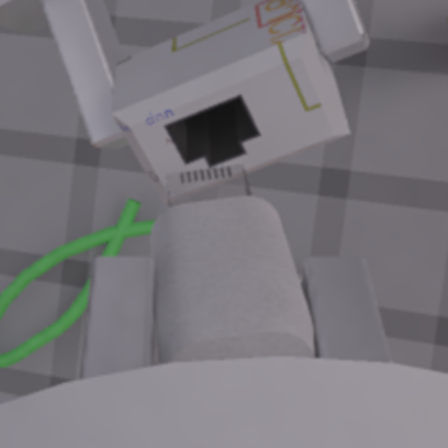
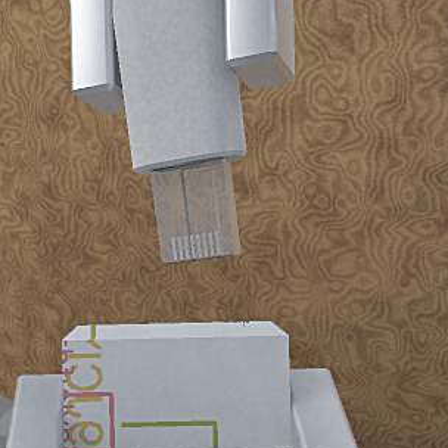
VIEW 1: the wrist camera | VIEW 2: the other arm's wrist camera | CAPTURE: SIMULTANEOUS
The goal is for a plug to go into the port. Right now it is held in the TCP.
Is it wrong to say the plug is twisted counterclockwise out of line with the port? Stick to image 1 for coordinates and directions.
Yes

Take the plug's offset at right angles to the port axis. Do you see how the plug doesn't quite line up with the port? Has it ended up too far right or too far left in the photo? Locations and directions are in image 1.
It's ended up too far left.

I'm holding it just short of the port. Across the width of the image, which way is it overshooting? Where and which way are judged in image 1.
To the left.

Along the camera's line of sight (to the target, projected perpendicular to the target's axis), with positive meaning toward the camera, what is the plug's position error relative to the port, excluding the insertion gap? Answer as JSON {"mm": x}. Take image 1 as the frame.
{"mm": -3.7}

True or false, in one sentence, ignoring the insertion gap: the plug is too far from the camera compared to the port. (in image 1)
True, it is too far from the camera.

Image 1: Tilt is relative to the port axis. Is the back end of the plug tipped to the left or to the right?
right

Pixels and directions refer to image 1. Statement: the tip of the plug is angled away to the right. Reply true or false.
false

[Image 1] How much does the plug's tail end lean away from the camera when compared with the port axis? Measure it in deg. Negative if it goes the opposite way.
-8
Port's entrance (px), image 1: (212, 130)
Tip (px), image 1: (206, 187)
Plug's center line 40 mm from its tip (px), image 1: (235, 343)
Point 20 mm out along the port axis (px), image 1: (216, 205)
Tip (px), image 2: (202, 259)
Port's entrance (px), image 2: (189, 323)
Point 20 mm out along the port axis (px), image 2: (185, 196)
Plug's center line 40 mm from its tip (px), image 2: (169, 2)
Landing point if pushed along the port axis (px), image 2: (203, 323)
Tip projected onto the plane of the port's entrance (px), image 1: (205, 150)
